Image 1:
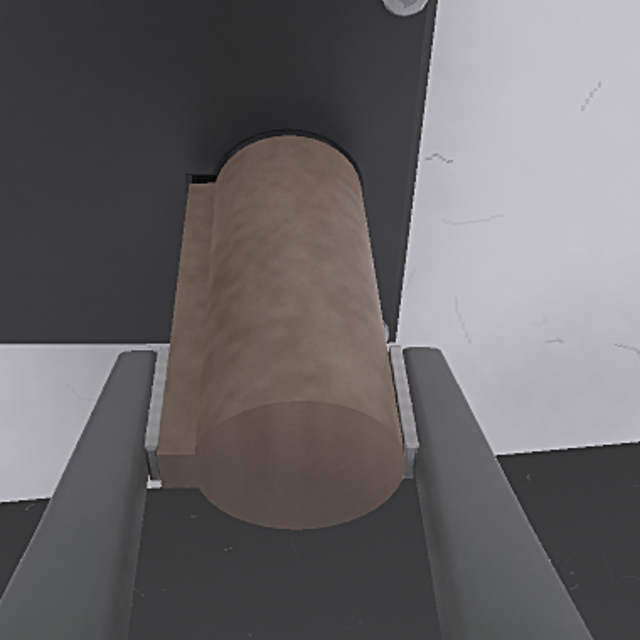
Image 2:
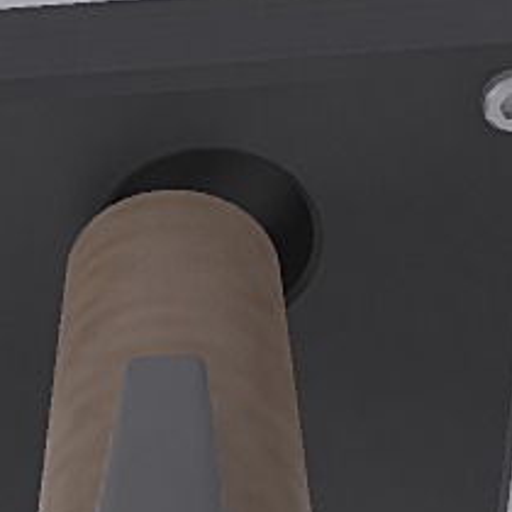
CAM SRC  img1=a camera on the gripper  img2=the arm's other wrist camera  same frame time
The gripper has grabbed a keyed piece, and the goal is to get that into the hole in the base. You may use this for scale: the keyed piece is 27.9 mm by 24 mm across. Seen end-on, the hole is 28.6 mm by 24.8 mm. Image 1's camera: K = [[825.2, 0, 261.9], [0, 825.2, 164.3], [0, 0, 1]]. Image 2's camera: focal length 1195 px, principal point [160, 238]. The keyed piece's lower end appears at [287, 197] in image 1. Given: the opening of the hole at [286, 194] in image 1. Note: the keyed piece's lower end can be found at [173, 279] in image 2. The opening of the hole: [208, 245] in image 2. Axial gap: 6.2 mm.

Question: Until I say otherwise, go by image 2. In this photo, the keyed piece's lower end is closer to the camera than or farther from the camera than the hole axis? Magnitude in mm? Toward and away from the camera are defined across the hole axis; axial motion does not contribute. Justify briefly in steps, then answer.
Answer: Image 2: tip at [173, 279], hole at [208, 245]
Image 1: tip at [287, 197], hole at [286, 194]
Let g be the gap along the axis, d the offset away from image 2's camera, and s the offset to the right in image 2
s ≈ -4.1 mm
In image 2 it looks 3.6 mm out along the axis: 0.58 g + 0.81 d + 0.02 s = 3.6
In image 1 it looks 0.2 mm across the axis (right is positive): -1.0 d - 0.08 s = 0.2
Solving: g = 6.2 mm, d = 0.1 mm
Final answer: 0.1 mm farther

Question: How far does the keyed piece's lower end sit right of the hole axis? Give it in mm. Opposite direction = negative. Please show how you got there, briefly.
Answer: Tip at [173, 279], hole at [208, 245]
Gap along the axis ≈ 6.2 mm
Pushed straight in, it lands at [172, 247]
Its miss has a component of 35.6 px left
Scale that way ≈ 8.58 px/mm
Offset = 35.6 / 8.58 = 4.1 mm
Final answer: -4.1
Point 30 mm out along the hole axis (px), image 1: [290, 321]
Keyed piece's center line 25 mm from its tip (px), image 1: [292, 306]
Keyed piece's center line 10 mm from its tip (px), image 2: [173, 336]
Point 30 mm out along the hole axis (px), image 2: [217, 426]
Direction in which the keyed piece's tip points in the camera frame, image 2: [0.01, -0.57, 0.82]
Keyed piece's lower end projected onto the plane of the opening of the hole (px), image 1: [286, 174]

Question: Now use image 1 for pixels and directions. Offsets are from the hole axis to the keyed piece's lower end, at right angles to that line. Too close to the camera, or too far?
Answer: Too close.

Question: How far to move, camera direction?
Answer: 4.1 mm away from the camera.
